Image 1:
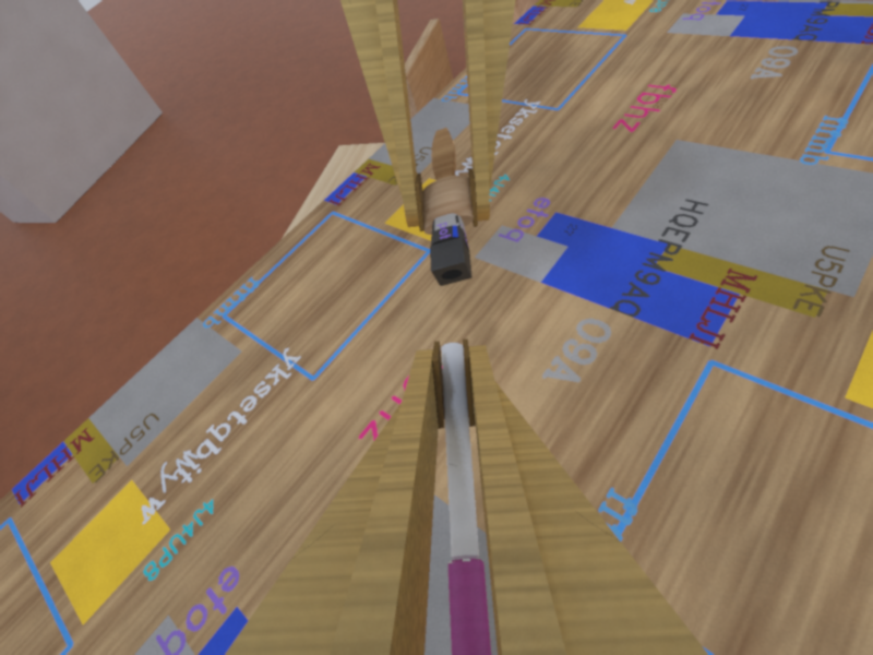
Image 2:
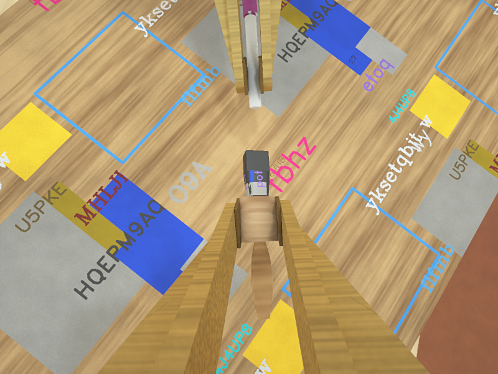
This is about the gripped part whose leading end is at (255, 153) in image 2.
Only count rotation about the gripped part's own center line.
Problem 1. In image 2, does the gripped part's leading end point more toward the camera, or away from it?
away
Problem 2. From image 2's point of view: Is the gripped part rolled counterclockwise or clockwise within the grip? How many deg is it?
clockwise, 15 degrees
